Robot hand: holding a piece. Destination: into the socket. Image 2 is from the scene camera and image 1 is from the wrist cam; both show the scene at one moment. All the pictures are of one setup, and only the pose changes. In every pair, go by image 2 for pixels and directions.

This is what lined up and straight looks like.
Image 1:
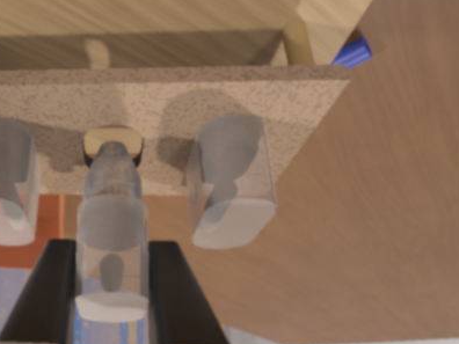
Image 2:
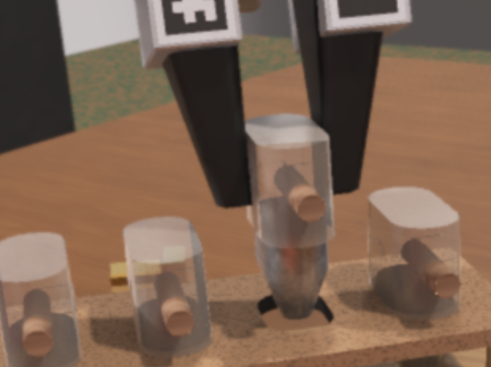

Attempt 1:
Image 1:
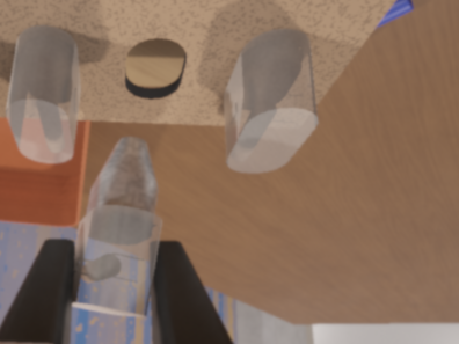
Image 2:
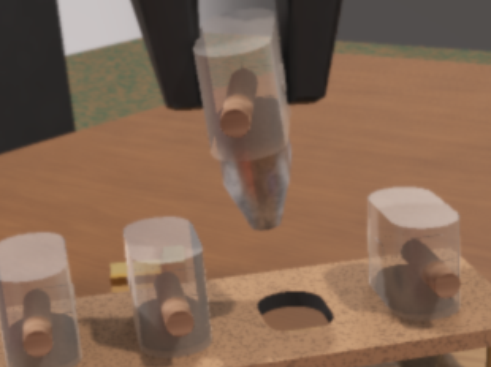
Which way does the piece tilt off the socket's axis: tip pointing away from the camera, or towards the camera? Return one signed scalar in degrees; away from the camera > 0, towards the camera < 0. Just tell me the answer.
7

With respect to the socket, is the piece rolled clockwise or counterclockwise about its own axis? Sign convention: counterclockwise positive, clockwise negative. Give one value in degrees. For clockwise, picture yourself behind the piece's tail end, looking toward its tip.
-15

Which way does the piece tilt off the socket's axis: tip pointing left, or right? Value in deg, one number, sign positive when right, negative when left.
5

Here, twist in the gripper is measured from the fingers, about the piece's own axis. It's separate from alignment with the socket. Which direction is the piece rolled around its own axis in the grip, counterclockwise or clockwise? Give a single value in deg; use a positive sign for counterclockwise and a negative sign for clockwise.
-15

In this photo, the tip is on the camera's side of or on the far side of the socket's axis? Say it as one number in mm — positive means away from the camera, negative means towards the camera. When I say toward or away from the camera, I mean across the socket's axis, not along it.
-1.5

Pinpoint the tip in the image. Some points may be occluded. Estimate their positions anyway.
(266, 218)

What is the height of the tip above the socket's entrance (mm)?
22.2

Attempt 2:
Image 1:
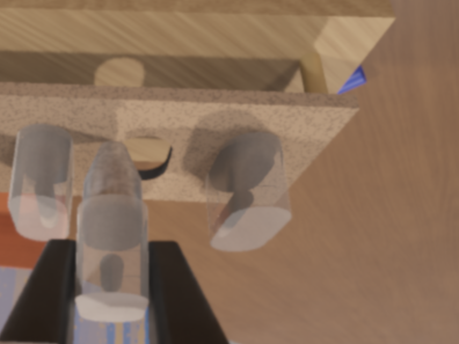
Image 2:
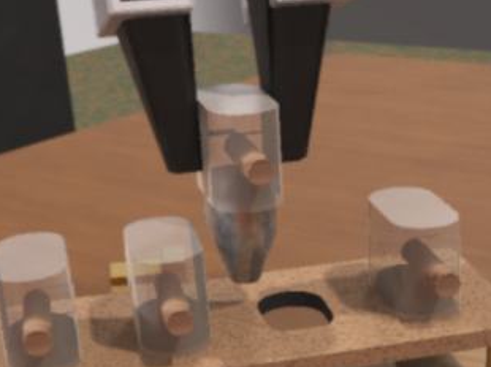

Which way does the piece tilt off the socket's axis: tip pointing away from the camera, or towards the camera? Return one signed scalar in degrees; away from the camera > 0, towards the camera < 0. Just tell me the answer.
0

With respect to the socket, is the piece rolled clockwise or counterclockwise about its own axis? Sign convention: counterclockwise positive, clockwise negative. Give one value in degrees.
3

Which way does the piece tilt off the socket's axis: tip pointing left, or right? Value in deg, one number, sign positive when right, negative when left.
-2

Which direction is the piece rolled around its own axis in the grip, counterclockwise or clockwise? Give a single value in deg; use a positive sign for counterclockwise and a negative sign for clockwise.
0

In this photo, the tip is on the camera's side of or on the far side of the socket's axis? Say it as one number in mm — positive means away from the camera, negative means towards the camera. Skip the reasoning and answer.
9.7

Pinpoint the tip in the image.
(243, 275)

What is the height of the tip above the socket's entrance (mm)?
5.5

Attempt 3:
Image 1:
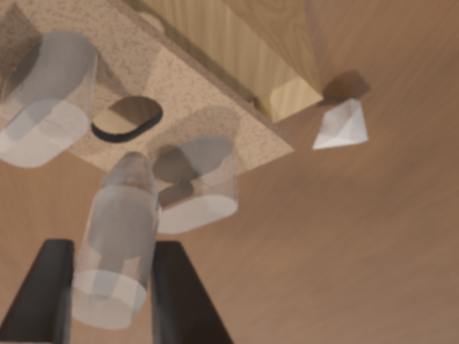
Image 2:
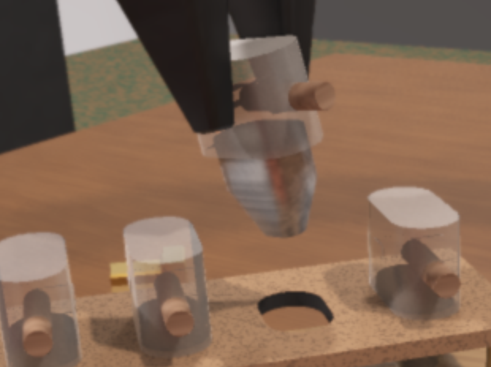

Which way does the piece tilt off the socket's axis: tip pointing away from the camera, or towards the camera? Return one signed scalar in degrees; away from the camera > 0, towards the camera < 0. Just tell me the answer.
1

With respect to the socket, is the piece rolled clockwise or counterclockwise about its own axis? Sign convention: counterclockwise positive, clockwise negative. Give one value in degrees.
33

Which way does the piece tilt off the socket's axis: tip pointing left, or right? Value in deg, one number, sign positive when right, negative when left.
11

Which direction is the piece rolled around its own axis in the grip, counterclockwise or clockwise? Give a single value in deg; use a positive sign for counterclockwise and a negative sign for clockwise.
-9

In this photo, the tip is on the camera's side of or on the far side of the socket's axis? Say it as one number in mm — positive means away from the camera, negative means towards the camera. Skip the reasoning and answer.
4.0

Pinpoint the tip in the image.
(285, 230)

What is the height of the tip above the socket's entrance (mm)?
17.4

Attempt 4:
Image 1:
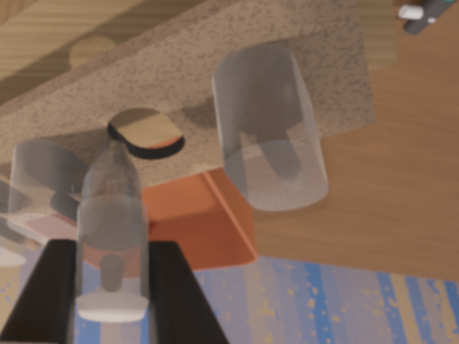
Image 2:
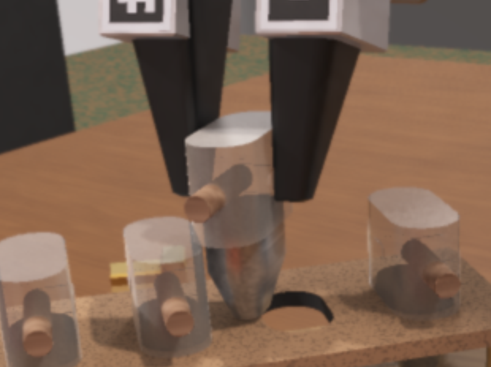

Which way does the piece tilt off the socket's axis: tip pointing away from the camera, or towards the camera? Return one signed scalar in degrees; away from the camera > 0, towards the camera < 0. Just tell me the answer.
0

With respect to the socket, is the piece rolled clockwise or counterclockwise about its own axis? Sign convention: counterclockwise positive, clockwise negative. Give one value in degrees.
-33

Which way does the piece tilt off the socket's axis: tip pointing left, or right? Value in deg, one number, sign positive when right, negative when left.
0

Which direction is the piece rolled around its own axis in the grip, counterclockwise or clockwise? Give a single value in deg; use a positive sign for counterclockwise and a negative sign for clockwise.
0

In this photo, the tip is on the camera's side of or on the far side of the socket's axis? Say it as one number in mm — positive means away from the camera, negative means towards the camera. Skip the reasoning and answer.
-1.3

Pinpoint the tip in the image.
(251, 309)

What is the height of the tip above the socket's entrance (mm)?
1.6

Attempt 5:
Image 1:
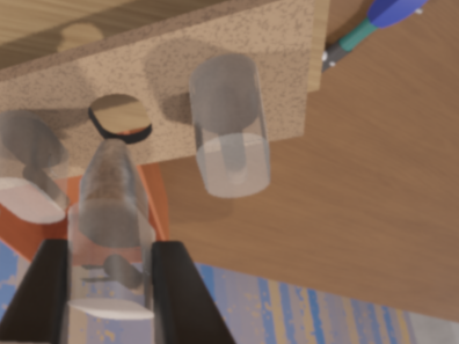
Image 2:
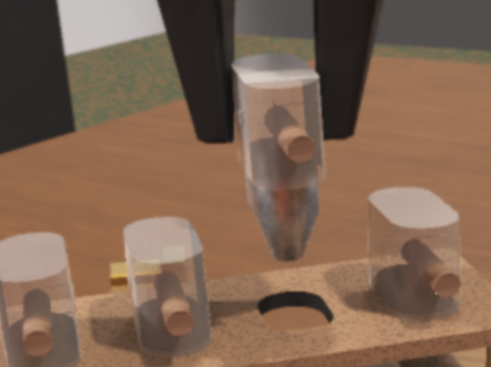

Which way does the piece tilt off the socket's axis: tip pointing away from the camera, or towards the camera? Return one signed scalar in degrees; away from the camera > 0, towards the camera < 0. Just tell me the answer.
3

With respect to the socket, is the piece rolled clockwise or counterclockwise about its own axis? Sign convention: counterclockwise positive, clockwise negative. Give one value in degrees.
0

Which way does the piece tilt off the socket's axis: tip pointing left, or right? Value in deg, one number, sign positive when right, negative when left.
0

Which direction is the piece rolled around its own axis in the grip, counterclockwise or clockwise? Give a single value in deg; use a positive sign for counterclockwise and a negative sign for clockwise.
19

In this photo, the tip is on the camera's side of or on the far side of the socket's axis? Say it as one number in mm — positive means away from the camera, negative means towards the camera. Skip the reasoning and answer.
4.9

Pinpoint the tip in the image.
(286, 251)

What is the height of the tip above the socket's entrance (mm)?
12.1
